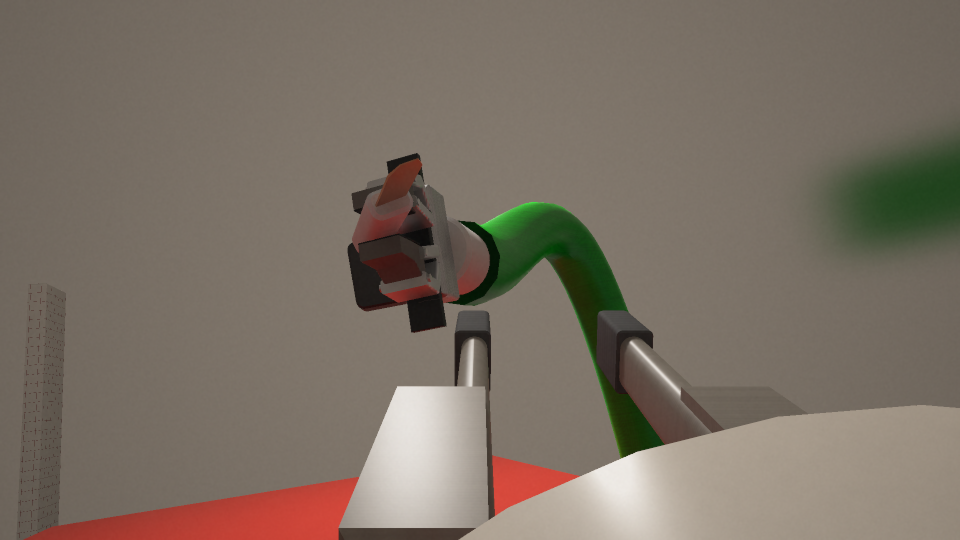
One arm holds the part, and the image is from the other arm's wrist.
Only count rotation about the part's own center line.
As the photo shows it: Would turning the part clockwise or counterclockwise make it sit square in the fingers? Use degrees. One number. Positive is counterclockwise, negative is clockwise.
-18

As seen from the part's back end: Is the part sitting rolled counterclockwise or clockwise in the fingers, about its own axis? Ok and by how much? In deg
Clockwise, 18°

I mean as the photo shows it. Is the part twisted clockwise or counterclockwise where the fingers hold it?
Counterclockwise

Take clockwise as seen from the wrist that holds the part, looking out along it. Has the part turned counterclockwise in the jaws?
No
